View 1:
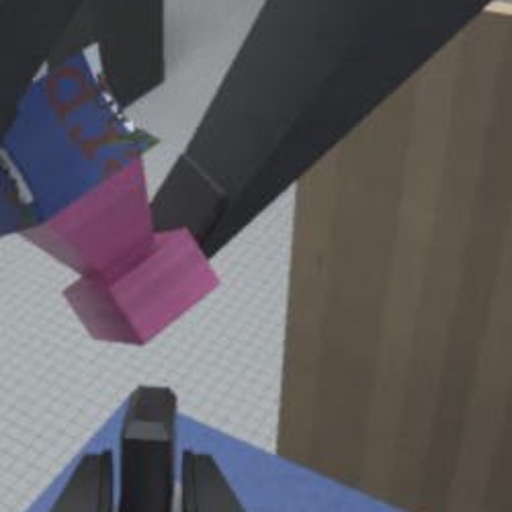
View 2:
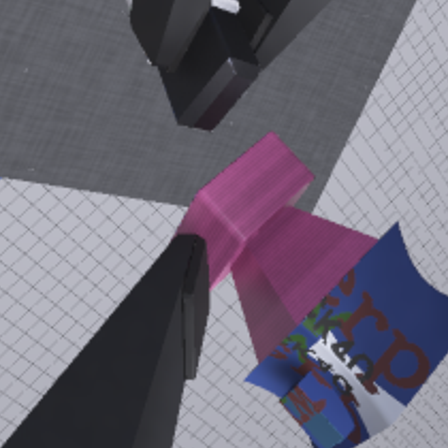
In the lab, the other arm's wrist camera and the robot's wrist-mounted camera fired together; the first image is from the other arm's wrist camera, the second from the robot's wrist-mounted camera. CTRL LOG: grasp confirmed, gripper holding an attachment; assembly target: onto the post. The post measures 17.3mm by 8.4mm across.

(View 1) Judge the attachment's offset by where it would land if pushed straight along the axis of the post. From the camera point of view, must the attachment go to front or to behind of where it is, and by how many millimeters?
To front, 8 mm
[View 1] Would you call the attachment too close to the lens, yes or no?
No
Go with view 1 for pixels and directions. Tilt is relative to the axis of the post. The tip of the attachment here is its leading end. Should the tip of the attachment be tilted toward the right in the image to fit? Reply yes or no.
no
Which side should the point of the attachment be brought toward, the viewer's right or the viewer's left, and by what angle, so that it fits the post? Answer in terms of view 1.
The viewer's left, 34°
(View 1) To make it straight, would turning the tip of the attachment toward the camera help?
No
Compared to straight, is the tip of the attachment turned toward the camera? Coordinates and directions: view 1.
Yes
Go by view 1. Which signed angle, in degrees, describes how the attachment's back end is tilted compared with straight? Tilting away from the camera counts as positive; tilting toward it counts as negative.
+4°
